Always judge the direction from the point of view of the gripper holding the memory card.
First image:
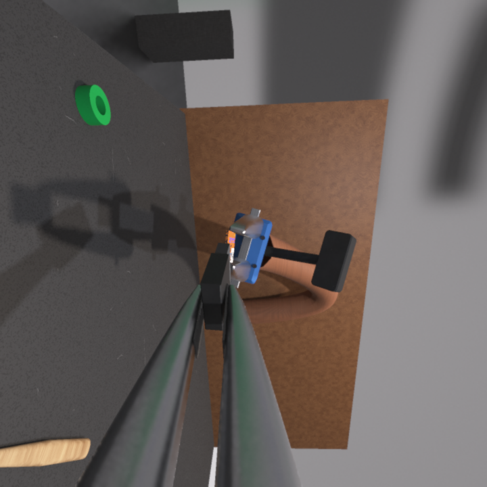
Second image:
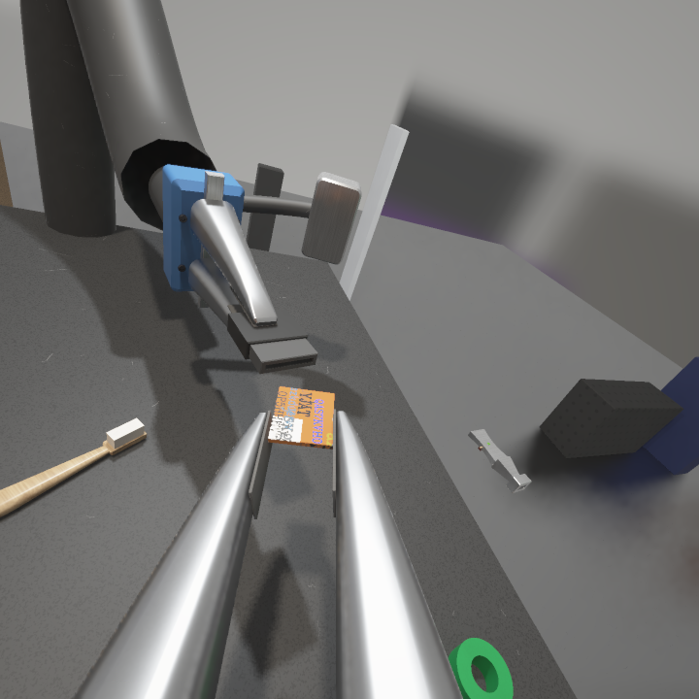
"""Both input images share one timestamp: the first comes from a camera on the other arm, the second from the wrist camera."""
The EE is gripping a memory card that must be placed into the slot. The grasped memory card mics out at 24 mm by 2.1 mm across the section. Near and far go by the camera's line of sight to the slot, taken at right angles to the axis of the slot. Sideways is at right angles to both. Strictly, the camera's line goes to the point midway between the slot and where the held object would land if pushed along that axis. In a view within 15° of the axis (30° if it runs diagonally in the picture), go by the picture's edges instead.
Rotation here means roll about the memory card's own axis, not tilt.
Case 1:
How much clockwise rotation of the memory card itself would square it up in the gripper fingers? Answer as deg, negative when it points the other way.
-10
